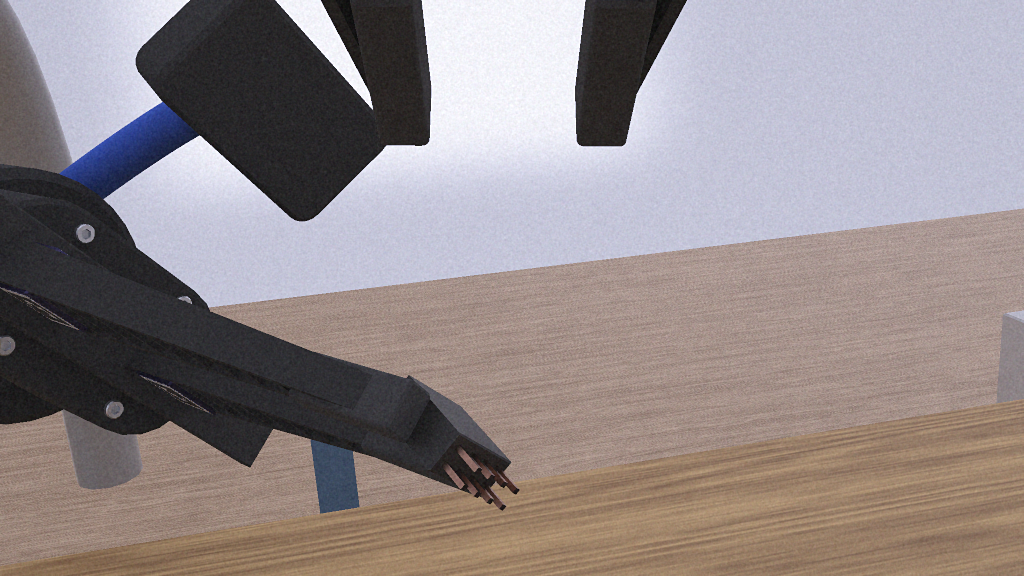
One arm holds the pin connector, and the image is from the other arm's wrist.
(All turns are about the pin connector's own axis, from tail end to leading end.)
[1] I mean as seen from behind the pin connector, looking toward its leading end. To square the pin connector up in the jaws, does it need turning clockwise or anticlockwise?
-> Anticlockwise
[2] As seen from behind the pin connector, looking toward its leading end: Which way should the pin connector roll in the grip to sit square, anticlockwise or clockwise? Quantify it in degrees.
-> Anticlockwise, 7°
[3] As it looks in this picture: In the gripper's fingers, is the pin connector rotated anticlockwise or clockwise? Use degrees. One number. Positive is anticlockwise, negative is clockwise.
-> 7
